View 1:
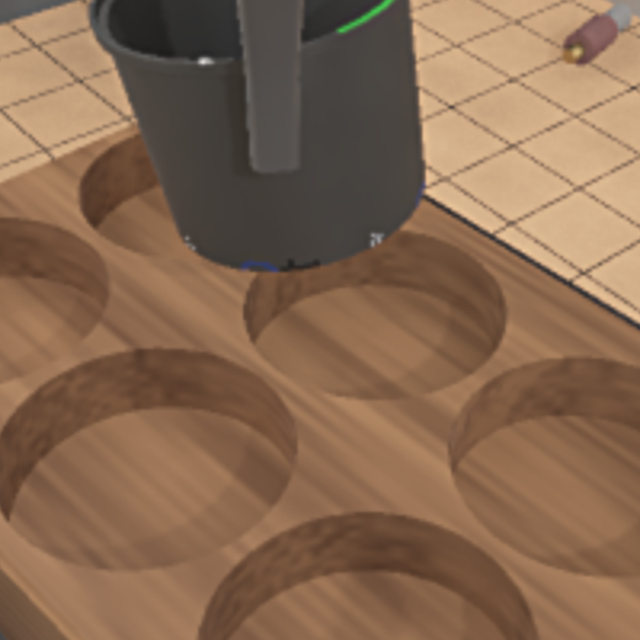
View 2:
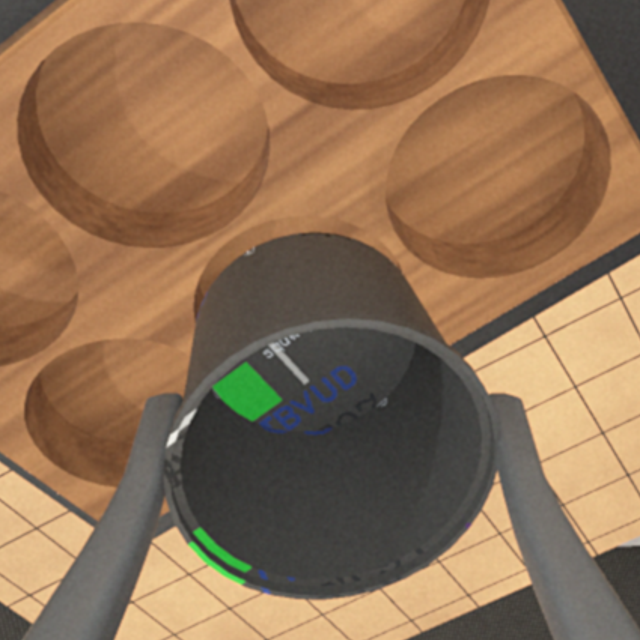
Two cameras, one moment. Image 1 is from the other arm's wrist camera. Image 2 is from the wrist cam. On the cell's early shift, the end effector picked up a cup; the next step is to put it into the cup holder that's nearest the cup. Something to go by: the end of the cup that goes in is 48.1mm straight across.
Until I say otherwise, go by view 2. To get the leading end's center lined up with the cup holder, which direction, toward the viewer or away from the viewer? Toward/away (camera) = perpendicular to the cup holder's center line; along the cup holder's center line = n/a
Away

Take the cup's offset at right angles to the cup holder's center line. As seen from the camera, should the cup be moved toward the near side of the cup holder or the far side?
far

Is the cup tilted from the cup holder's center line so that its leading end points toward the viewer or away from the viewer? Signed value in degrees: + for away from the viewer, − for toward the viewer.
+9
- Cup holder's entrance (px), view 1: (376, 307)
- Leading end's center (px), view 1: (299, 192)
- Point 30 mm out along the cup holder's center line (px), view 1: (378, 187)
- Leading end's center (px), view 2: (309, 337)
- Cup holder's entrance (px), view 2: (302, 308)
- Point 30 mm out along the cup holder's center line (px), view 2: (309, 390)
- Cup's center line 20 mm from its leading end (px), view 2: (320, 390)
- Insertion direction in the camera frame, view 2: [-0.09, -0.48, 0.87]
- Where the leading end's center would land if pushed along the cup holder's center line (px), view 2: (301, 259)
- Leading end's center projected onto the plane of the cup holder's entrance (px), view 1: (304, 312)

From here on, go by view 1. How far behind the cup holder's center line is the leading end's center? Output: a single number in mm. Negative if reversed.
-2
